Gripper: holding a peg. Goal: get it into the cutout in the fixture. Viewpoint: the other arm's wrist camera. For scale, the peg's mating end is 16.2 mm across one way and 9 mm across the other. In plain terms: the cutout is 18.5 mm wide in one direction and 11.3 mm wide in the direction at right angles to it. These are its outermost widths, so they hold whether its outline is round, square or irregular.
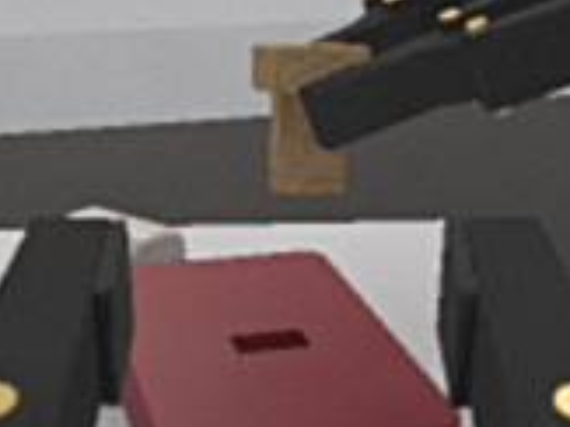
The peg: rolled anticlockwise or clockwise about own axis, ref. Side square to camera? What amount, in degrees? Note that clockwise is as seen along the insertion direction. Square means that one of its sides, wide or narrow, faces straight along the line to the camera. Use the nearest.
anticlockwise, 17 deg

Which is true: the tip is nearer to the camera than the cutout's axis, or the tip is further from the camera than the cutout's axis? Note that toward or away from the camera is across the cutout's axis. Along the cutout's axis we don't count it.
further

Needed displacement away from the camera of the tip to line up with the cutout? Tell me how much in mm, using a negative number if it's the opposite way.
-12

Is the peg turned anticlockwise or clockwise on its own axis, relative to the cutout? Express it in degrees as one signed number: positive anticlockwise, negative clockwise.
0

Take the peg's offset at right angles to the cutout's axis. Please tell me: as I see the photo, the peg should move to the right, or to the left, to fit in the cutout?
To the left

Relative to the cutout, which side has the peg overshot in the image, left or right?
Right

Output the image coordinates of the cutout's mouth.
[269, 341]

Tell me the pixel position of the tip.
[306, 193]

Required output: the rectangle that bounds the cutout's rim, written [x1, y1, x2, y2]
[227, 328, 312, 354]

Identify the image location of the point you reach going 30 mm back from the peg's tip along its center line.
[308, 68]

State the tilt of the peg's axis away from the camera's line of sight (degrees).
83 deg

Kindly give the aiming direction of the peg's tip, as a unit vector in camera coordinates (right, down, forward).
[-0.02, 0.98, 0.19]

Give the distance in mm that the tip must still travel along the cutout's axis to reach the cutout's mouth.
34 mm

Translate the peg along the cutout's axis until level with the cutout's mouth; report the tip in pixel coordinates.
[304, 321]

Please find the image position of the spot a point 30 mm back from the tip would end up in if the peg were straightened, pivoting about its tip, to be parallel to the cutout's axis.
[307, 71]

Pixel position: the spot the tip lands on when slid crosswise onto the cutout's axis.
[270, 208]
